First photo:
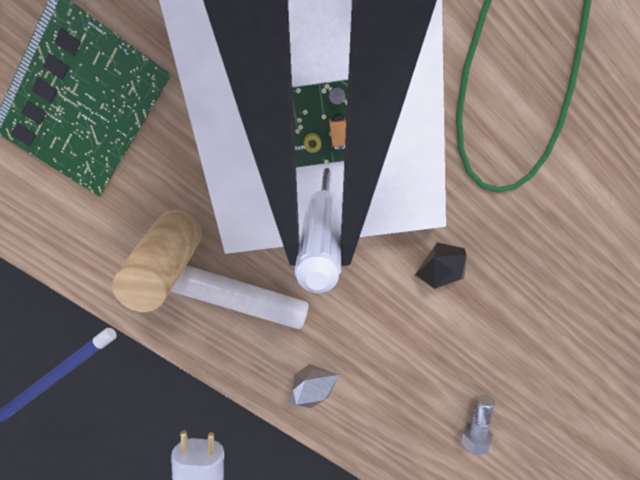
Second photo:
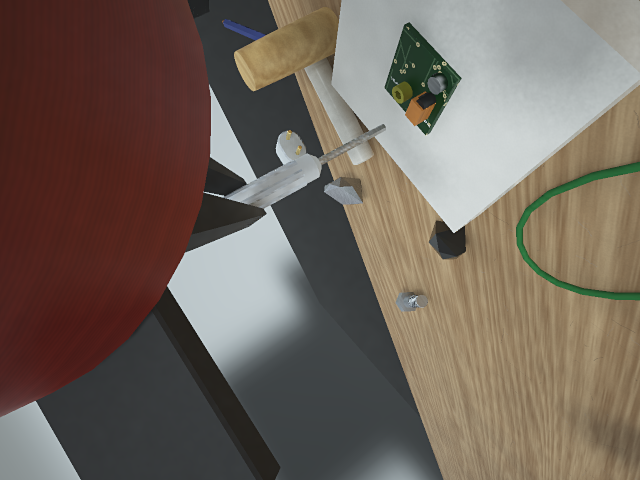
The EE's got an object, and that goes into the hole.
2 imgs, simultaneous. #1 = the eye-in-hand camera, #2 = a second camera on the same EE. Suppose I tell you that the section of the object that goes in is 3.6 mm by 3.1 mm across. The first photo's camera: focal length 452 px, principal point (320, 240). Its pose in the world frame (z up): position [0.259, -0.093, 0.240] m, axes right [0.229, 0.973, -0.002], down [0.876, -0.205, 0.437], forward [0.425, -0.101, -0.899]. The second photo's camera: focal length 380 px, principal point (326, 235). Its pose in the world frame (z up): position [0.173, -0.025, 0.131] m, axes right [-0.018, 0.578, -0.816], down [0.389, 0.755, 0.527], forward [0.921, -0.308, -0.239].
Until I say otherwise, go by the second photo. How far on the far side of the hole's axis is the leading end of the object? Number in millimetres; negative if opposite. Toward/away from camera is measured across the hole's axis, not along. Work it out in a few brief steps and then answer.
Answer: The second photo: tip at (384, 126), hole at (397, 95)
The first photo: tip at (327, 170), hole at (312, 144)
Let g be the gap along the axis, d the offset away from the second photo's camera, and s the offset downward in the second photo
s ≈ 9.5 mm
In the second photo it looks 11.7 mm out along the axis: 0.84 g + 0.54 d - 0.02 s = 11.7
In the first photo it looks 11.6 mm out along the axis: 0.24 g + 0.95 d + 0.21 s = 11.6
Solving: g = 9.1 mm, d = 7.8 mm
So: 7.8

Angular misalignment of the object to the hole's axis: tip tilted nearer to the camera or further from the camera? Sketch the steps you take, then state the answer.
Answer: Tip at (384, 126)
50 mm back along its center line: (294, 175)
If it were straight, that would be at (297, 178)
The difference has a component of 1.0 px further from the camera
At about 0.56 px/mm, that's 1.0 / 0.56 = 1.8 mm
Its back end leans asin(1.8 / 50) = 2° that way, so its tip points nearer to the camera
So: Nearer

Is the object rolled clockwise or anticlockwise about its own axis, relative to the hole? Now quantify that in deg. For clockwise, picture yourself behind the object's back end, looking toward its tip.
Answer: Can't tell exactly from this view: somewhere between 14 deg clockwise and 18 deg anticlockwise. A closer look or another angle would help.

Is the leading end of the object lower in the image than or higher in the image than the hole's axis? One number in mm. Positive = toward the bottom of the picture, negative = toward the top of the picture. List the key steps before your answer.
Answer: Tip at (384, 126), hole at (397, 95)
Gap along the axis ≈ 9.1 mm
Pushed straight in, it lands at (398, 118)
Its miss has a component of 20.6 px toward the bottom of the picture
Scale that way ≈ 2.16 px/mm
Offset = 20.6 / 2.16 = 9.5 mm
So: 9.5

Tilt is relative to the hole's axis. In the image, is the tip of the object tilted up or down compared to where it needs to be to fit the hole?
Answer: down
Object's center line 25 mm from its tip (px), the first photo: (325, 190)
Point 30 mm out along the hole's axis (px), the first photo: (311, 162)
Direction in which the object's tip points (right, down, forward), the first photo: [0.04, -0.46, 0.89]
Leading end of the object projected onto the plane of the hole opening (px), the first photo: (326, 165)

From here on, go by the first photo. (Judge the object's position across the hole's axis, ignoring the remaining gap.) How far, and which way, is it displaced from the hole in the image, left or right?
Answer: 7.0 mm right

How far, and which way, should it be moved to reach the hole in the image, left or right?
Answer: 7.0 mm left
